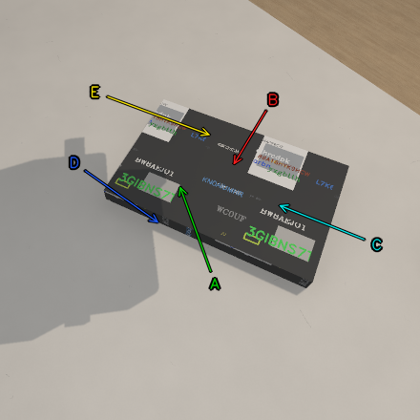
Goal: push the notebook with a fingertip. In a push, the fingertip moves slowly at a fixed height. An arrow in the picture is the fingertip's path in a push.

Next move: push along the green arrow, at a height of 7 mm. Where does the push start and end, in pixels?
From [210, 271] to [180, 187]

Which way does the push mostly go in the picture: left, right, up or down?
up

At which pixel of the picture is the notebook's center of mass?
[226, 182]

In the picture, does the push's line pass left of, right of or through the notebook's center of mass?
Left of it

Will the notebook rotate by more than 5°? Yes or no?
Yes
